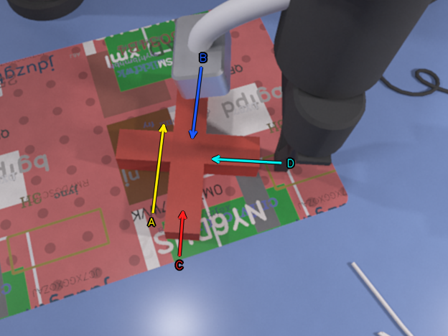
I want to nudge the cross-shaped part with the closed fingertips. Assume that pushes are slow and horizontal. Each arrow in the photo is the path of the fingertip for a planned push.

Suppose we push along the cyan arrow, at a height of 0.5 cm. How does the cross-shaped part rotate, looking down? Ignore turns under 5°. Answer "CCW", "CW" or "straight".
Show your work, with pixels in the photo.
The push goes from (280, 162) to (213, 159).
In the photo, it goes mostly left.
The center of mass is at (188, 153).
The push's line passes through the center of mass.
Pushing left, through the center of mass, slides it with almost no turn.
Answer: straight
